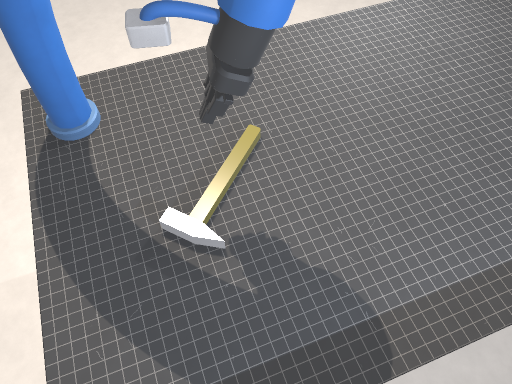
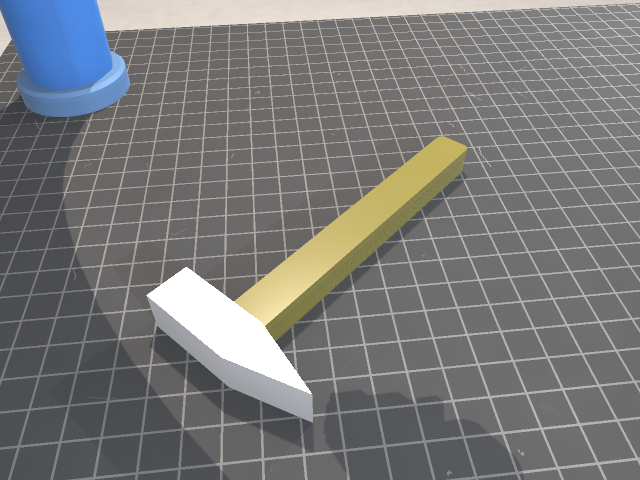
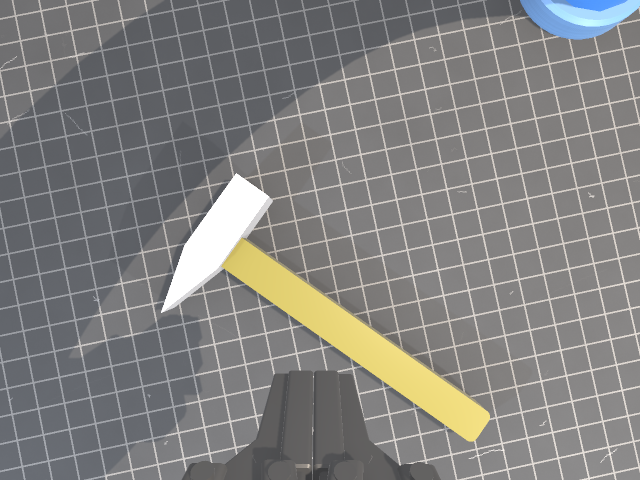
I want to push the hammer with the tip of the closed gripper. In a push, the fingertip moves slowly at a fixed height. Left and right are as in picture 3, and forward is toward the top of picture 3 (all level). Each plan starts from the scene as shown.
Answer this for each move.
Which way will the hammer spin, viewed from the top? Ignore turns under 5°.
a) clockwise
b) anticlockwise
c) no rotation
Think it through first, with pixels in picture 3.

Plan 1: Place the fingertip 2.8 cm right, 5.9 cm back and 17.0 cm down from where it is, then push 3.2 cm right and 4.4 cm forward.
Center of mass: [236, 248]
Path: [353, 392] to [398, 328]
Looking along the push, its line passes 12.5 cm right of the center of mass.
Pushing on the right turns it counterclockwise.
Answer: b

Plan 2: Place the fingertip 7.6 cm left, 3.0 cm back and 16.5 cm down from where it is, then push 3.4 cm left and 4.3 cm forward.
Center of mass: [236, 248]
Path: [204, 353] to [155, 290]
Looking along the push, its line passes 6.2 cm left of the center of mass.
Pushing on the left turns it clockwise.
Answer: a
